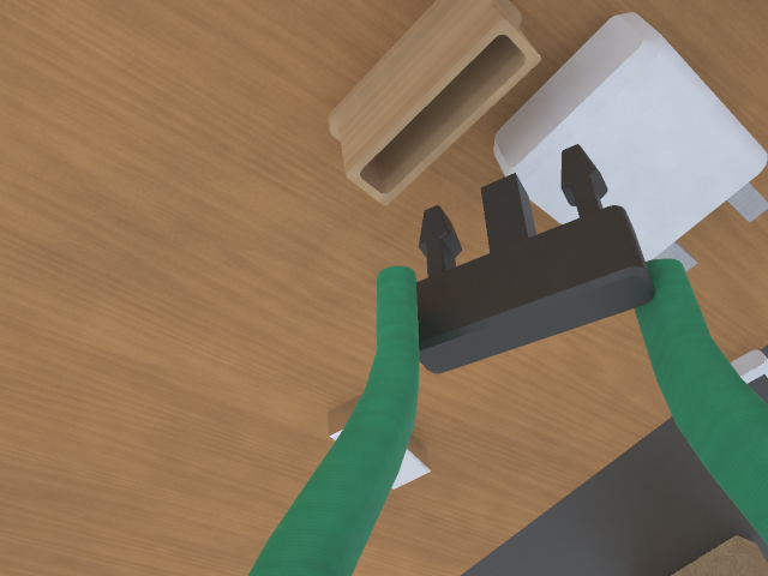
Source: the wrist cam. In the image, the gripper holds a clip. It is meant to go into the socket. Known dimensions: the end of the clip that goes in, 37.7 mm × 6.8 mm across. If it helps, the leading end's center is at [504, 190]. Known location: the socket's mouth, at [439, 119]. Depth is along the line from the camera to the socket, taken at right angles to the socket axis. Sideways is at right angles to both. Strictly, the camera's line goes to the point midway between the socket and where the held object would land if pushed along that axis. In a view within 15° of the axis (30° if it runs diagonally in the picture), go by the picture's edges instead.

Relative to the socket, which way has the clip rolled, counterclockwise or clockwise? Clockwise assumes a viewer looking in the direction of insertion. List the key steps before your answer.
Across its leading end, its midline runs from [430, 221] to [585, 155]
Matched to the socket, that would run from [442, 233] to [574, 140]
So it's rolled about 15° clockwise
=> Clockwise

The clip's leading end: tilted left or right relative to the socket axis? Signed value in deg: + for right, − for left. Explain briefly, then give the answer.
Leading end at [504, 190]
30 mm back along its center line: [523, 300]
If it were straight, that would be at [548, 282]
The difference has a component of 29.4 px left
At about 5.9 px/mm, that's 29.4 / 5.9 = 5.0 mm
Its rear end leans asin(5.0 / 30) = 10° that way, so its leading end points right
=> 10

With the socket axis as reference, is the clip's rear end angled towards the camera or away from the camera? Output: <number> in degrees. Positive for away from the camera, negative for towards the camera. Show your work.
If it were straight, the clip would be seen about 36° from end-on
It's seen about 40° from end-on
Its rear end leans 40 - 36 = 4° away from the camera, so its leading end points towards the camera
=> 4

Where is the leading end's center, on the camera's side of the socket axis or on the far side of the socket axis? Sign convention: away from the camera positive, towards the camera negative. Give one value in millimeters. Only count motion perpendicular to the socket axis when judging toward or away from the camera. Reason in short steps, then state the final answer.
Leading end at [504, 190], socket at [439, 119]
Gap along the axis ≈ 5.5 mm
Pushed straight in, it lands at [497, 176]
Its miss has a component of 75.9 px away from the camera
Scale that way ≈ 4.26 px/mm
Offset = 75.9 / 4.26 = 17.8 mm
=> 17.8

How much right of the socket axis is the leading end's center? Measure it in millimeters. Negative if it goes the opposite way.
6.0

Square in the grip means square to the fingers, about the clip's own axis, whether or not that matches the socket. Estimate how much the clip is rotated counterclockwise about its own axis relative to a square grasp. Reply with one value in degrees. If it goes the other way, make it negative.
28
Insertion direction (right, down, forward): [-0.12, -0.63, 0.77]
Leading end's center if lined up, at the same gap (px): [445, 132]
